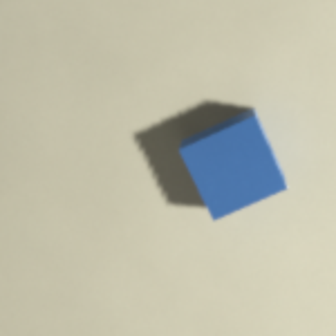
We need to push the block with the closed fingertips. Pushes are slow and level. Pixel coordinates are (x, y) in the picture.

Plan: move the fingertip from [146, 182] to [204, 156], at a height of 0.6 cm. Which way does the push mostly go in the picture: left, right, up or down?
right

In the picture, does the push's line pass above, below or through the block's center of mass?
Above it

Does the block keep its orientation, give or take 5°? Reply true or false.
false
